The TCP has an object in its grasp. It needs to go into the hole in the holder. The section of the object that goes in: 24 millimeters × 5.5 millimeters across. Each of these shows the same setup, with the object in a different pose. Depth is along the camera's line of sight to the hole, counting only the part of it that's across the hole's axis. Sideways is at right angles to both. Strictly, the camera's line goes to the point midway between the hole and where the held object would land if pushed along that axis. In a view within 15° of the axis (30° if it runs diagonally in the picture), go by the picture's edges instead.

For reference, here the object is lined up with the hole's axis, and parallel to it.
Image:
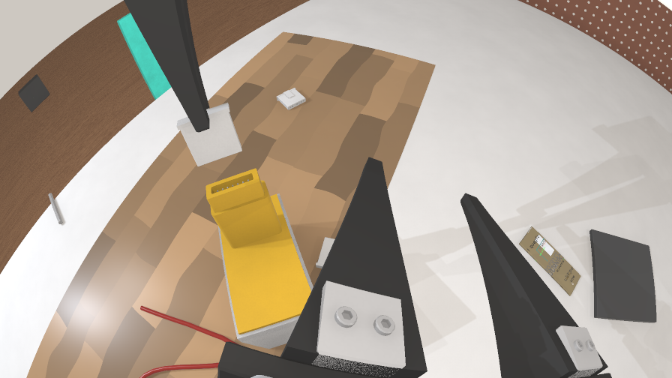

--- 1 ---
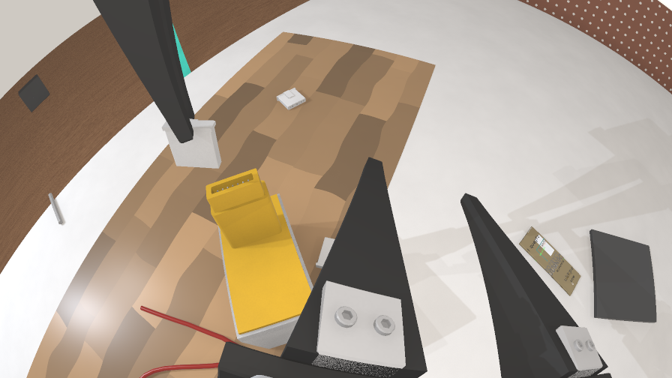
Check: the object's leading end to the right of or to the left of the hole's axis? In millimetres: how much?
11.4 mm left
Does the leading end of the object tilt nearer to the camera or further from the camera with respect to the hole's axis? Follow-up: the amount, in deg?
8° further
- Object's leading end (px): (198, 163)
